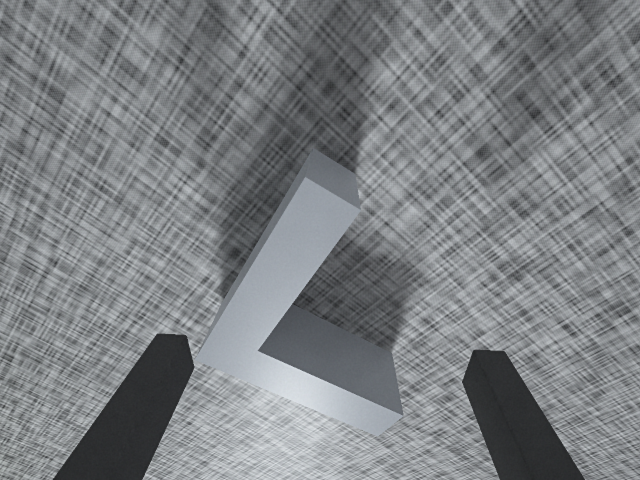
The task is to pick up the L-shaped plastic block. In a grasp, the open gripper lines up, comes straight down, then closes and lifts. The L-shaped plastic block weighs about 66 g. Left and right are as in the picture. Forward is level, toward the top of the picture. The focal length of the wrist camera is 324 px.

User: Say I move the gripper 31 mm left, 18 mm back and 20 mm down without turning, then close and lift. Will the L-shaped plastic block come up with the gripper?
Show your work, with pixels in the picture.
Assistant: Open fingertips: [142, 342] and [358, 353]
Their height above the table: 19 mm
Way in: clear.
The fingers overlap it by 12 mm from their tips.
Width at the pads: 44 mm
Once gripped, the pads press on it head-on.
Weight: about 66 g
Center of mass: [298, 315], 18 mm horizontally from the middle of where it's gripped
The pads can hold that.
Answer: Yes

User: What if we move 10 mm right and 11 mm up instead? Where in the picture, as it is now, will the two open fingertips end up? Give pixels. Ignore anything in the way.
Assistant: [209, 385] and [518, 402]

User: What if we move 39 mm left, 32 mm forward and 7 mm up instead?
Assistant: [4, 280] and [344, 296]

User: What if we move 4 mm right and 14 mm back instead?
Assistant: [210, 382] and [469, 396]

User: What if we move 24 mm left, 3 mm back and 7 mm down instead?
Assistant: [132, 341] and [385, 354]

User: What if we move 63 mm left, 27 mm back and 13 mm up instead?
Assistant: [3, 434] and [263, 450]

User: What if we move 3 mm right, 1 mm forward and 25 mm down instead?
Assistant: [225, 300] and [453, 310]
